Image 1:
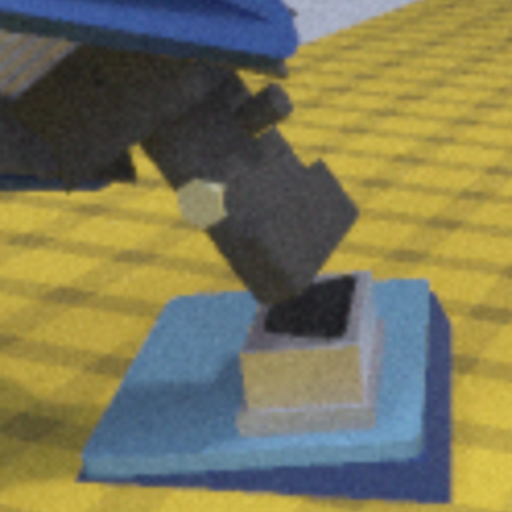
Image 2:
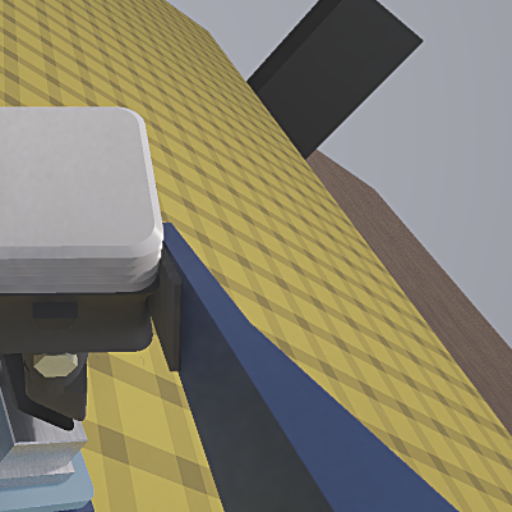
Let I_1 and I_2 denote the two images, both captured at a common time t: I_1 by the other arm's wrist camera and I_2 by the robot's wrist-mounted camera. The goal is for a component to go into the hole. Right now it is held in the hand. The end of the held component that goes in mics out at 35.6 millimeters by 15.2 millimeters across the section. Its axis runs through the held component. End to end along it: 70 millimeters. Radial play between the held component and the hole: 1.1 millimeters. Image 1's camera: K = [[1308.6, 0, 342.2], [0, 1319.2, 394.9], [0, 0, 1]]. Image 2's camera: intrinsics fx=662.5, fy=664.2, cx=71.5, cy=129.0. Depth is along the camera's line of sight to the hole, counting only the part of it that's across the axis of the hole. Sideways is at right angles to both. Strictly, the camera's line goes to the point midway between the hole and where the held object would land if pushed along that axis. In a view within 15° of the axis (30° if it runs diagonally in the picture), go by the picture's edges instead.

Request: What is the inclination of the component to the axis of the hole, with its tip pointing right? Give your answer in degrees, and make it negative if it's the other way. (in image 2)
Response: +20
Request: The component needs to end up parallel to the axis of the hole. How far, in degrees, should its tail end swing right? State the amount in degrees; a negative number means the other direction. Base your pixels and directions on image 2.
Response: +20
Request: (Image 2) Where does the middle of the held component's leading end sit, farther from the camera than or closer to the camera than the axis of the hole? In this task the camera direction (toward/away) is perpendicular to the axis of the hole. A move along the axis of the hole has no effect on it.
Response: closer
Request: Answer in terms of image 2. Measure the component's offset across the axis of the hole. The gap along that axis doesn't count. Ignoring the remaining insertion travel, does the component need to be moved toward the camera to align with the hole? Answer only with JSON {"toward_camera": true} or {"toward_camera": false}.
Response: {"toward_camera": false}
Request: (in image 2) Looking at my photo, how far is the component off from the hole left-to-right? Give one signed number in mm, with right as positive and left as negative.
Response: +4.2 mm
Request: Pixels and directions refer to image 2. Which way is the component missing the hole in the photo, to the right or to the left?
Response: It's missing it to the right.
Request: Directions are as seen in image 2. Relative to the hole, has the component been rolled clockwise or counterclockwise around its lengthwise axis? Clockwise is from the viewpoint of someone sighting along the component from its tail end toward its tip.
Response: clockwise
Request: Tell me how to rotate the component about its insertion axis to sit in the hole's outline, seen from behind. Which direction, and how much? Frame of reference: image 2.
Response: Counterclockwise, 18 degrees
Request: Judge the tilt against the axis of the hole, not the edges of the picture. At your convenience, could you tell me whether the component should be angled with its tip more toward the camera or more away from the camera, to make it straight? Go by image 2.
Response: Toward
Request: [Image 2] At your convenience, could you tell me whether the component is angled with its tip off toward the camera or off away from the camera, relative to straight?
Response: Away
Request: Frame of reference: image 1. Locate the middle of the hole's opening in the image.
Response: (309, 307)
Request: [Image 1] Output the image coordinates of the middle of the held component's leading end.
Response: (307, 267)
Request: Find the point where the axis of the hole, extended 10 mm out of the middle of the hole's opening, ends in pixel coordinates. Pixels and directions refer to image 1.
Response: (304, 261)
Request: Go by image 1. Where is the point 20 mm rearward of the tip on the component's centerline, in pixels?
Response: (246, 185)
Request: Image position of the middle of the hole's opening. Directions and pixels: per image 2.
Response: (29, 368)
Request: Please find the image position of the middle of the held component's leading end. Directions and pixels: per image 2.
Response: (55, 360)
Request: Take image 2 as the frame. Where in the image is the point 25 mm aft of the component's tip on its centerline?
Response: (55, 303)
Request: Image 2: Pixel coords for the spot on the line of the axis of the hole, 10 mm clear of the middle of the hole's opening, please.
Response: (46, 346)
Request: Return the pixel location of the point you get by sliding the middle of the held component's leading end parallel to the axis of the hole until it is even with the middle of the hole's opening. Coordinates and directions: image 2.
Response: (37, 383)
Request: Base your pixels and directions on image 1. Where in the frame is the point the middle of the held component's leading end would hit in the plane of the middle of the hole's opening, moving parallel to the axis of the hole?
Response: (313, 315)
